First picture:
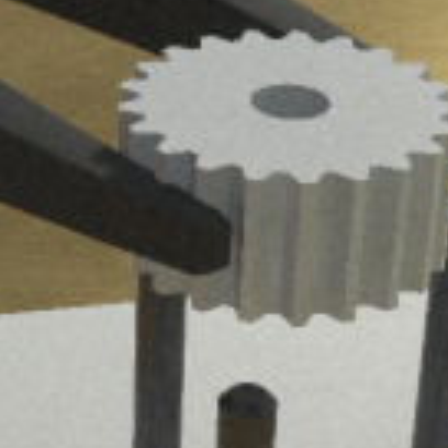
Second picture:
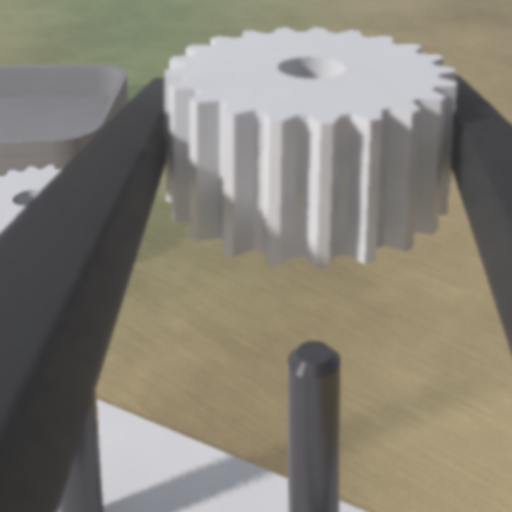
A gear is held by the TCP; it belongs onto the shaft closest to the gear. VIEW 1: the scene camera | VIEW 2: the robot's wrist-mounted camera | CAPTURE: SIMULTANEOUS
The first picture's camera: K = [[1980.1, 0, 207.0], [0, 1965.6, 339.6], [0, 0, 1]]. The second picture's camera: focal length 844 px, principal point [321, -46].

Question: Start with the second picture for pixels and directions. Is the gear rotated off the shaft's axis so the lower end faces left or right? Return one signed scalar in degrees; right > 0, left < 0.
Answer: -1
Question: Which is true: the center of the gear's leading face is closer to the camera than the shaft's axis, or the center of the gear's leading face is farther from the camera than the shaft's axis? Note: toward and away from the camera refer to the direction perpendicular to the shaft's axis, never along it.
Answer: Farther
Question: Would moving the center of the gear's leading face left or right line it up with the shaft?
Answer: Right
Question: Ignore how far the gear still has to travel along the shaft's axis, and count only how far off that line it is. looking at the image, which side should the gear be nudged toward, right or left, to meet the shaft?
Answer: right
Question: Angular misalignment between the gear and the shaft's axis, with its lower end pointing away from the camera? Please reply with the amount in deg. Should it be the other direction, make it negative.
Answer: -1
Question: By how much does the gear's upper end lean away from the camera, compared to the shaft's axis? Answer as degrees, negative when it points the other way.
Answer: 1
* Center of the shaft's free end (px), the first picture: [248, 393]
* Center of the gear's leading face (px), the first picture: [281, 238]
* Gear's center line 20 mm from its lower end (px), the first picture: [289, 114]
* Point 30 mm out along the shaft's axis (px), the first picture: [258, 219]
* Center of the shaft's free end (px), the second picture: [314, 352]
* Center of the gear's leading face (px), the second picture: [308, 190]
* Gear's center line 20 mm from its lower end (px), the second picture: [311, 78]
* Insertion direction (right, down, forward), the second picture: [0.00, 0.98, 0.22]
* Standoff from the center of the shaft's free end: 28.4 mm
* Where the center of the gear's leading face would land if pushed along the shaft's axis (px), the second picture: [308, 336]
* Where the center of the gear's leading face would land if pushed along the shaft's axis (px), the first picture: [271, 401]
